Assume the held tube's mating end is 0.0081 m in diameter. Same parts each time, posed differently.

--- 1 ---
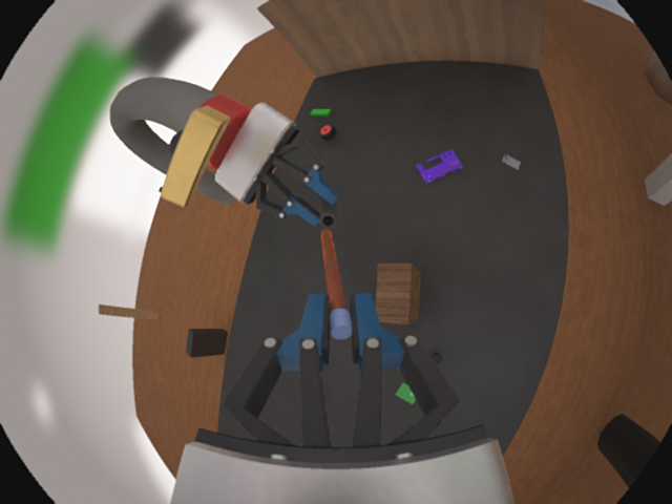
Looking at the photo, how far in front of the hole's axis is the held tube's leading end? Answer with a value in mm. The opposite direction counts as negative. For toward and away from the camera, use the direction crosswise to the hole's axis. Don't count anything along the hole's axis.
-0.1
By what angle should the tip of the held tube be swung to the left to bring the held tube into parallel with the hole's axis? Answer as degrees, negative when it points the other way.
-6.2
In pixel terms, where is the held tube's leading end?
(326, 233)
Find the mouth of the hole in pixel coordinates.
(327, 220)
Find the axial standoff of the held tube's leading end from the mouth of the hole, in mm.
26.1

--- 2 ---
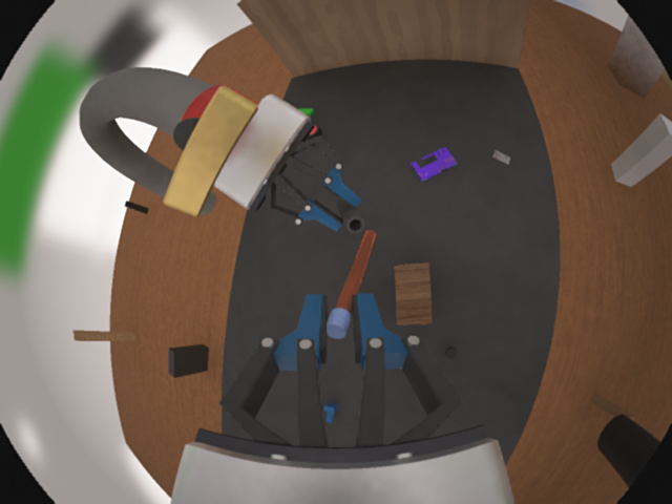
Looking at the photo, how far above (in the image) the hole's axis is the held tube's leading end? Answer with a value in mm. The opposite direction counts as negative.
-2.8
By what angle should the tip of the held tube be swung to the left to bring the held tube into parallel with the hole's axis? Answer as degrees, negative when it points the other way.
24.9
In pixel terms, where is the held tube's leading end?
(370, 234)
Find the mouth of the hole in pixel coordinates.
(355, 225)
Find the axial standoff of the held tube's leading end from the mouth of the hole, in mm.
12.9

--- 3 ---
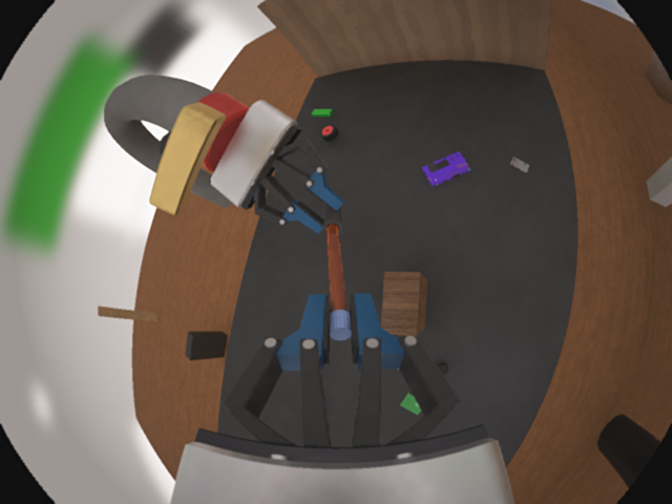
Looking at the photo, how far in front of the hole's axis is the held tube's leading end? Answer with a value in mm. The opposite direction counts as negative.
4.2
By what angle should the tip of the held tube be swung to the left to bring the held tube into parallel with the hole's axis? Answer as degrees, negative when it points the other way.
-3.3
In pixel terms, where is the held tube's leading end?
(332, 227)
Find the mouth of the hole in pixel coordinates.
(332, 228)
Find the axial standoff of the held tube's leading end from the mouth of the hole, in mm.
7.7

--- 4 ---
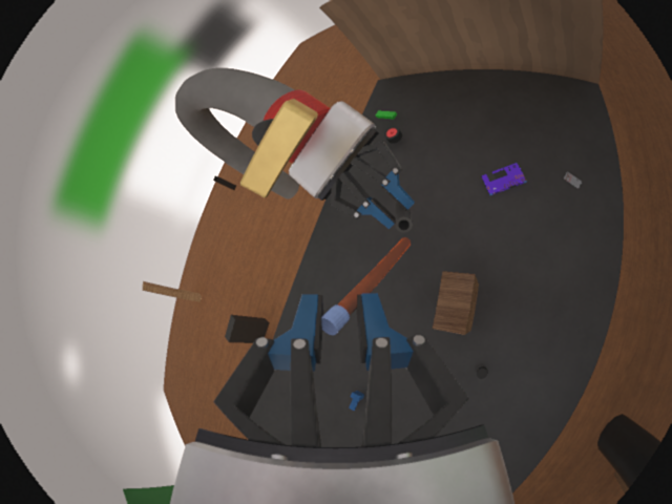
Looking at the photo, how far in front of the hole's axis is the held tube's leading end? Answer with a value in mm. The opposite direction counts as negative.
1.2
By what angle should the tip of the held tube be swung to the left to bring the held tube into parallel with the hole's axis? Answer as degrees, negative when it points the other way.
21.2
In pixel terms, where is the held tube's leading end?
(406, 241)
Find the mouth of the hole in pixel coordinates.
(403, 225)
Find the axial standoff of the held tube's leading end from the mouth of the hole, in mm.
36.5

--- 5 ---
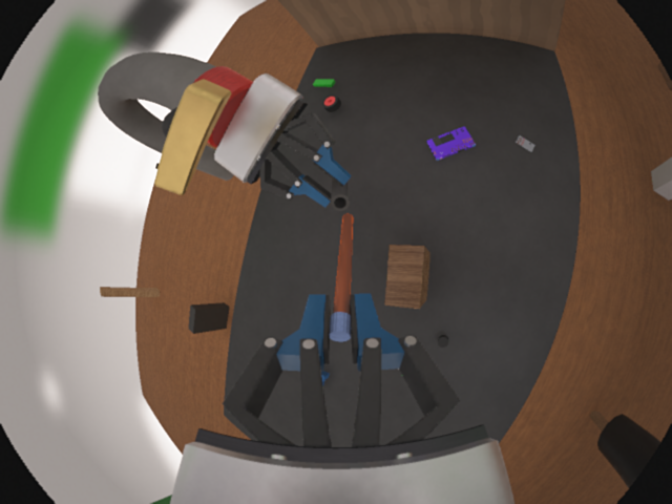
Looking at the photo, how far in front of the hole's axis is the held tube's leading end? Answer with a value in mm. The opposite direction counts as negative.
-3.7
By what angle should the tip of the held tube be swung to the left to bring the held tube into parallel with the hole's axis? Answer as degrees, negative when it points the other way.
4.5
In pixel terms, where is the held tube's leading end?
(347, 217)
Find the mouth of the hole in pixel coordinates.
(340, 202)
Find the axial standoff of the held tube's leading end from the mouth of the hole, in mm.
18.9

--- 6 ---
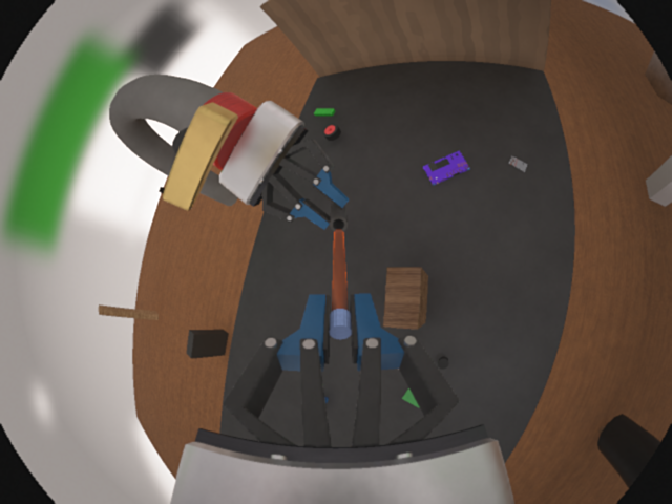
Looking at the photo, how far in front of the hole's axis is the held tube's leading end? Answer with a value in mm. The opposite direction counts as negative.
0.0
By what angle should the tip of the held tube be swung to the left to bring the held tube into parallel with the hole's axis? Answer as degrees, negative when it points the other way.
0.0
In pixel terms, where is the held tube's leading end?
(338, 233)
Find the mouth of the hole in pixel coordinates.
(338, 224)
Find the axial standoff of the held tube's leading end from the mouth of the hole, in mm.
17.3

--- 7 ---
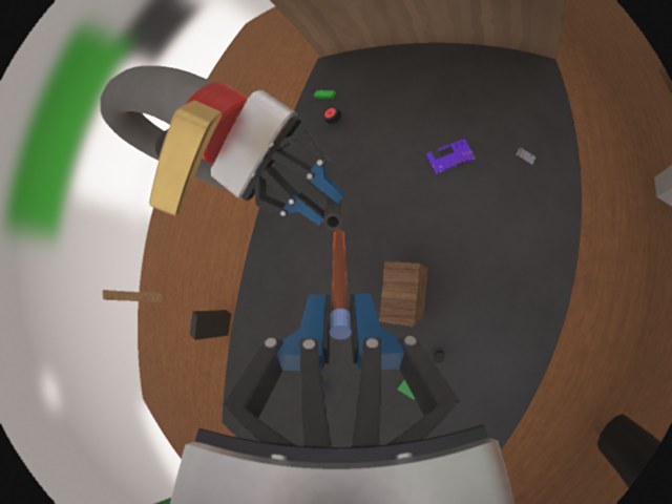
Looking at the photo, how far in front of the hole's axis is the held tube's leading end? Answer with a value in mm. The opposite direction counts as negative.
-4.2
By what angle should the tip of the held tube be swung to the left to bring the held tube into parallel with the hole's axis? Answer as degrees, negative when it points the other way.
-0.8
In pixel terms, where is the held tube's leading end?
(338, 233)
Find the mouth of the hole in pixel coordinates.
(332, 222)
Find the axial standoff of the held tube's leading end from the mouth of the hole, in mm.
10.9

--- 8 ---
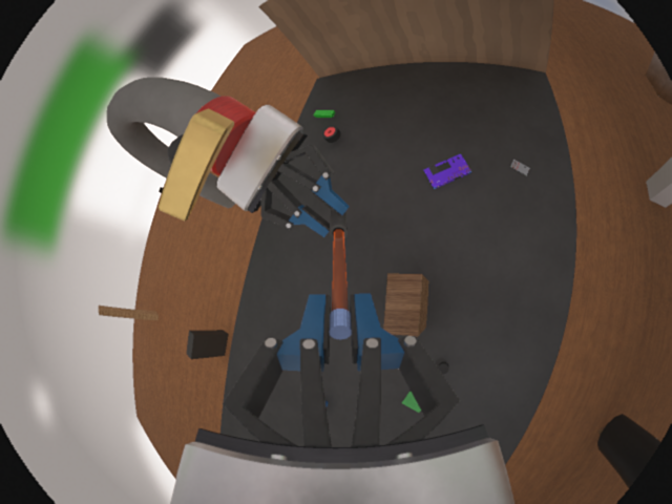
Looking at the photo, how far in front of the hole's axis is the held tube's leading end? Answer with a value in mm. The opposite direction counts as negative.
4.8
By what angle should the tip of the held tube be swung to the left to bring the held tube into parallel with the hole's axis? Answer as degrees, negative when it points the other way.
0.0
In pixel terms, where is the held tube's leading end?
(338, 233)
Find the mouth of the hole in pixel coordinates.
(338, 232)
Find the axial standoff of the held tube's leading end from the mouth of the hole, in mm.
11.0
